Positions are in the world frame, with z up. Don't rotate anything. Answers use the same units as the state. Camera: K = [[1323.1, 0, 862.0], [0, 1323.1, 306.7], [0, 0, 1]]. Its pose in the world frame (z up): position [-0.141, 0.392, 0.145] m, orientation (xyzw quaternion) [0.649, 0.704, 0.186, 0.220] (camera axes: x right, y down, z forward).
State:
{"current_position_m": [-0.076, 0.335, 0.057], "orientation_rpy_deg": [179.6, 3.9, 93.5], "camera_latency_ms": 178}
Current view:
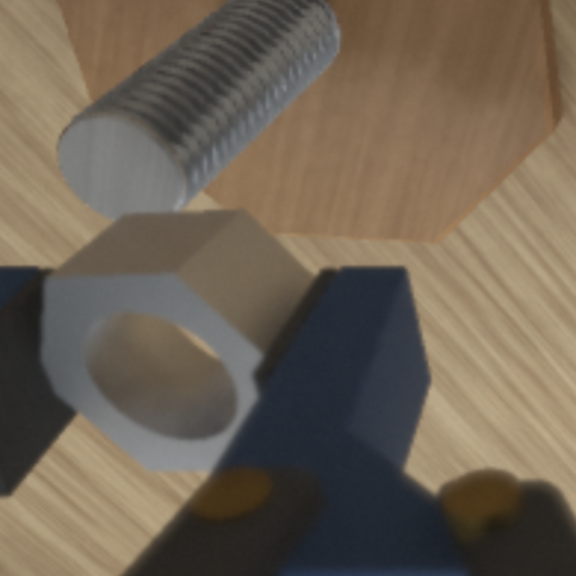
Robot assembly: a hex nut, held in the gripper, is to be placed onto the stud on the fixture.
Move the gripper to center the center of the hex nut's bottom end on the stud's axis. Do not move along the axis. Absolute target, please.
[-0.081, 0.320, 0.057]

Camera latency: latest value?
178 ms
